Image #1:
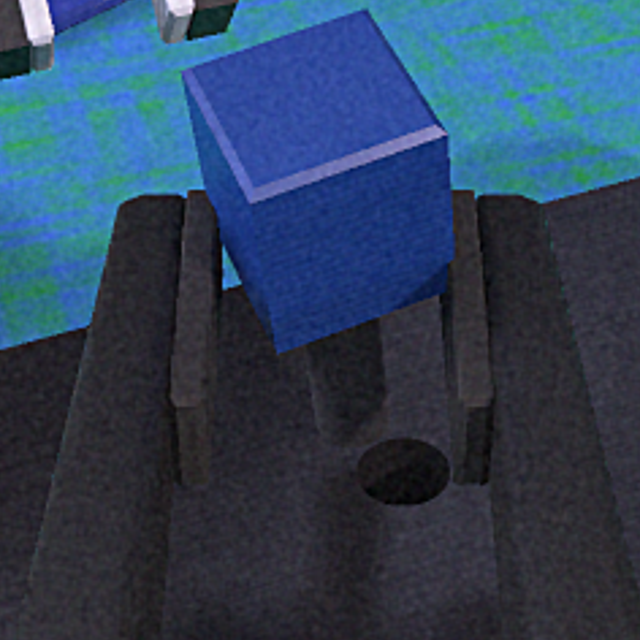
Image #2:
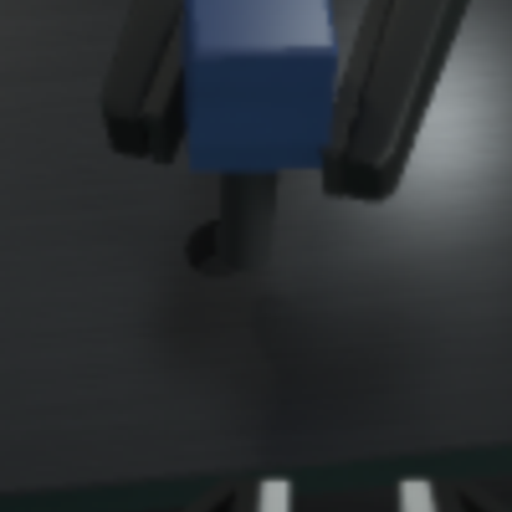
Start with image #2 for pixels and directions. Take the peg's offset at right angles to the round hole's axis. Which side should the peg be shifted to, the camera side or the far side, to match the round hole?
The far side, 3 mm.
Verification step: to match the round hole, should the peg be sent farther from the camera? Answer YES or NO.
YES
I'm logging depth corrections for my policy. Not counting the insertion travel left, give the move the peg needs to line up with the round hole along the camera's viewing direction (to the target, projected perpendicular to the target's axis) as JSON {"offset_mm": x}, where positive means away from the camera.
{"offset_mm": 3}
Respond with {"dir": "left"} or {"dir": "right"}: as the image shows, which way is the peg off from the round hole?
{"dir": "right"}
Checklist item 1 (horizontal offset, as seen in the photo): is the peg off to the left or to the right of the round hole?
Right
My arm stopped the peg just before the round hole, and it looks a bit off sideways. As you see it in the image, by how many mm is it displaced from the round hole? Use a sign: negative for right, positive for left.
-2 mm
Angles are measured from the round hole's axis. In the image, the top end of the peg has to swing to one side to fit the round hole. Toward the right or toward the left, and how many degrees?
Toward the left, 7°
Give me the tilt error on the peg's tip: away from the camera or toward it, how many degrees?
Toward the camera, 7°
